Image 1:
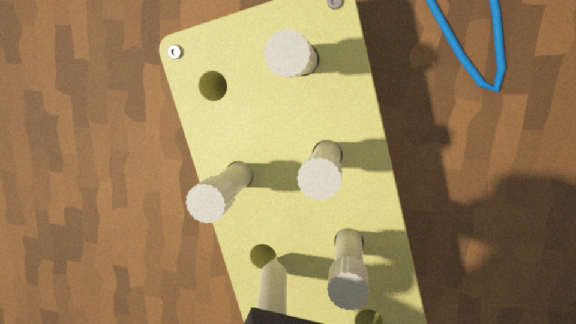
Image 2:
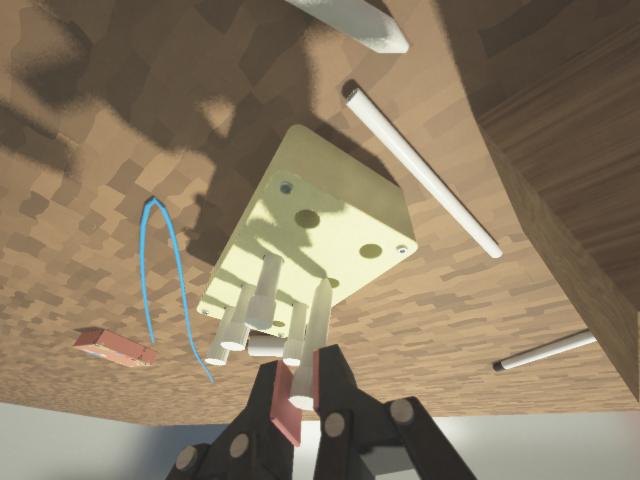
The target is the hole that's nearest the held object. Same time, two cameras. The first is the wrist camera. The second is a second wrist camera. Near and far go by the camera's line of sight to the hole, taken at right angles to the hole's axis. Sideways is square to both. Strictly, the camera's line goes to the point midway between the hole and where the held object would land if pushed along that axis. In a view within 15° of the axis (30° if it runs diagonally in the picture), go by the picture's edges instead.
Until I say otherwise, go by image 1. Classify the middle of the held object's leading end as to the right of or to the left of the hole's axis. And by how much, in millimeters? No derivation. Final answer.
4.0 mm right

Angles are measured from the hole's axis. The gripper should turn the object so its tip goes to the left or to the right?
So the tip goes to the right.

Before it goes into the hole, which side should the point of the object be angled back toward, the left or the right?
It should be angled back toward the right.
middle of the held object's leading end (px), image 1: [274, 261]
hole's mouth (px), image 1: [263, 257]
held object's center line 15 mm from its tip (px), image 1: [272, 289]
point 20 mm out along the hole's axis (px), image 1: [246, 290]
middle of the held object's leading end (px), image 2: [326, 279]
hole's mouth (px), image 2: [329, 283]
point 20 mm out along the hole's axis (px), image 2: [327, 324]
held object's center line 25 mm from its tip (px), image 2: [317, 327]
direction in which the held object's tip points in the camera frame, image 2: [0.14, -0.61, 0.78]
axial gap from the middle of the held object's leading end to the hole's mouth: 0.3 mm
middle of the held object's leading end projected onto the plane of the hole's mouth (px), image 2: [326, 279]
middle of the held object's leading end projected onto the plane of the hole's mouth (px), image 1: [274, 261]

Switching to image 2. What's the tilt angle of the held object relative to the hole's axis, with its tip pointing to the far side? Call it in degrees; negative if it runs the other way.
9
